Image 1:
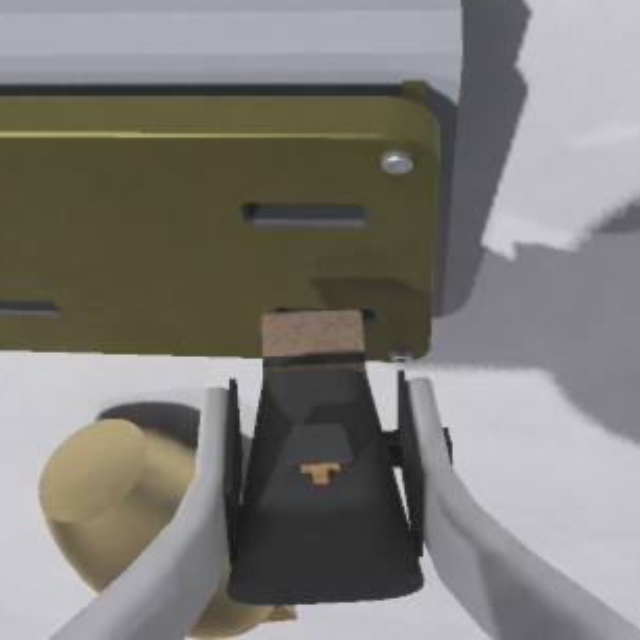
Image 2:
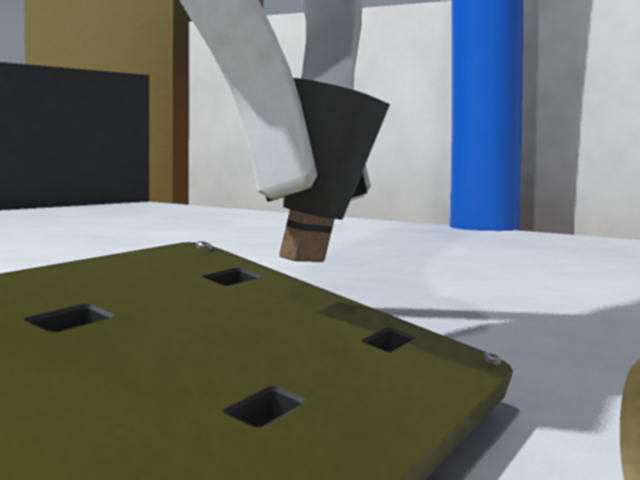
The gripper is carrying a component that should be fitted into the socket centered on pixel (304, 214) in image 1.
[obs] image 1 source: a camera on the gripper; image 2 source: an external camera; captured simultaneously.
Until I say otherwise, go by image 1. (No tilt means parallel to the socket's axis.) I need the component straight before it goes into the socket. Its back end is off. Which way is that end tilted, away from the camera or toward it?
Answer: Toward the camera.
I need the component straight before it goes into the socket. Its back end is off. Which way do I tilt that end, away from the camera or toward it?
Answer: Away from the camera.
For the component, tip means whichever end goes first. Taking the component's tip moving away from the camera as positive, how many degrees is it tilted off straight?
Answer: 5°
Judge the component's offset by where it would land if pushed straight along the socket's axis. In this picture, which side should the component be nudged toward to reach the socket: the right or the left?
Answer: It should be nudged toward the left.
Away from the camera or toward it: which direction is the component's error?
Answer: Away from the camera.
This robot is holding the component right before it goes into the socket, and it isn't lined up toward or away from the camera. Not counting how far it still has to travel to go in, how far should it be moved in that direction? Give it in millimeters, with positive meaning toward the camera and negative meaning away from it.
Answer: +16 mm
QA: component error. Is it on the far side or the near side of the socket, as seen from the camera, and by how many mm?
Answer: Far side, 16 mm
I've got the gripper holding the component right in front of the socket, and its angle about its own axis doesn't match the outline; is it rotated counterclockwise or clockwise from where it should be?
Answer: It's rotated 4° clockwise from where it should be.
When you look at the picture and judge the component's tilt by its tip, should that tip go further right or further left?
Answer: The tip should go further right.
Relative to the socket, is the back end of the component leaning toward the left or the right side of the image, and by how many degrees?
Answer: Toward the right side, 6 degrees
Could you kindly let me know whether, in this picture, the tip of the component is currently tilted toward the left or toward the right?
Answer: The tip is tilted toward the left.
